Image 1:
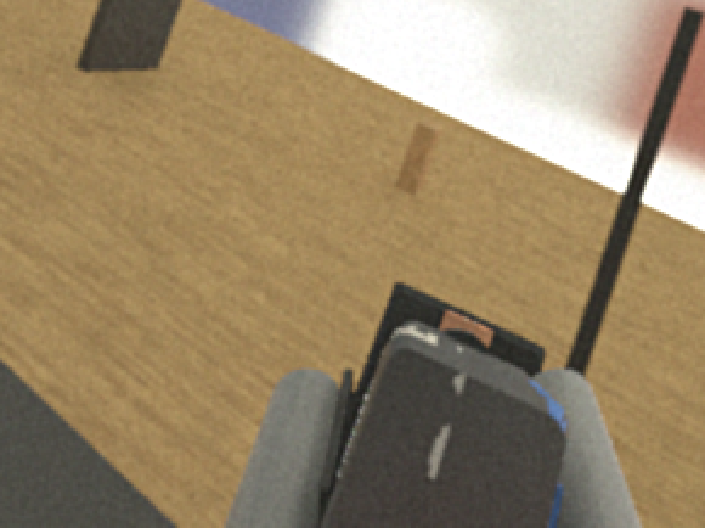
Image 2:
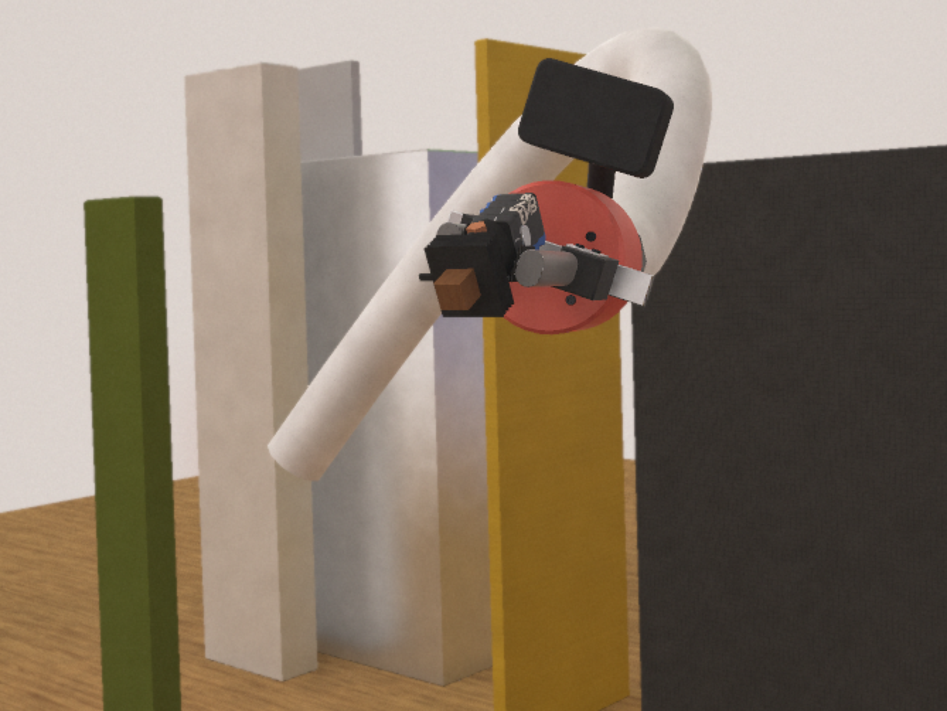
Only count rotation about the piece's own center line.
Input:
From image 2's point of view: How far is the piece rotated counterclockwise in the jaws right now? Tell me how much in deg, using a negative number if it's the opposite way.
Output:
21
